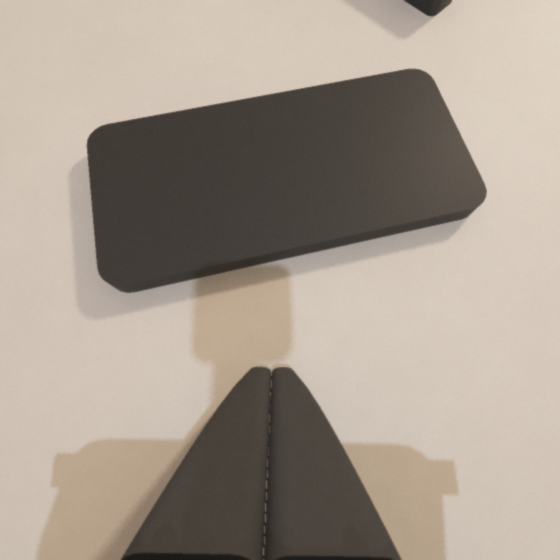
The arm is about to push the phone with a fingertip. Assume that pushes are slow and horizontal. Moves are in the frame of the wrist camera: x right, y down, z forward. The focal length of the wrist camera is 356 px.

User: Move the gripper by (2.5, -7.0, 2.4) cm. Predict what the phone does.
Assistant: It slides, and turns counterclockwise by about 20° (seen from above).
